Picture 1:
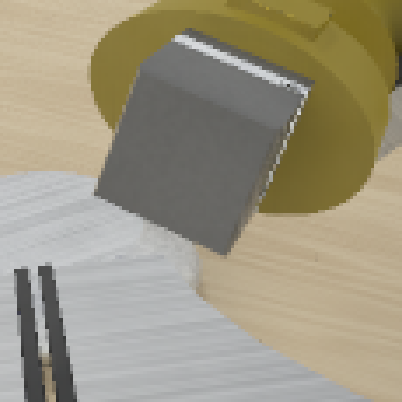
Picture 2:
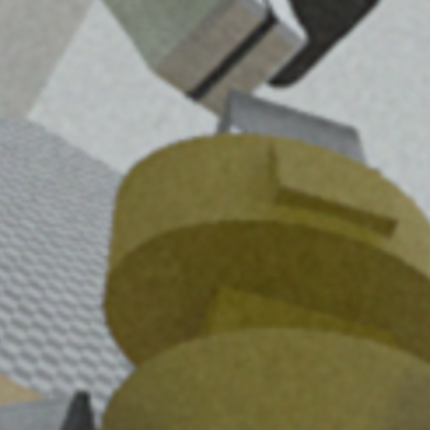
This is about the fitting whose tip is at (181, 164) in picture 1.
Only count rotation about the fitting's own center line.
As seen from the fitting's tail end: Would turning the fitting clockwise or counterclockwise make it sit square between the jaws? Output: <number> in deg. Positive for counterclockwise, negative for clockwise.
26
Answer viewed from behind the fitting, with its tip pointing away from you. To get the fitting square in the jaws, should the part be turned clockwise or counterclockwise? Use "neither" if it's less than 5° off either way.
counterclockwise
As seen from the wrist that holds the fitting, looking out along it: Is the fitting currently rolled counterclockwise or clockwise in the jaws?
clockwise
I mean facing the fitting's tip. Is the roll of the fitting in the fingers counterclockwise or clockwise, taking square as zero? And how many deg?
counterclockwise, 26°
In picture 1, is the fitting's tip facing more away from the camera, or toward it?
toward
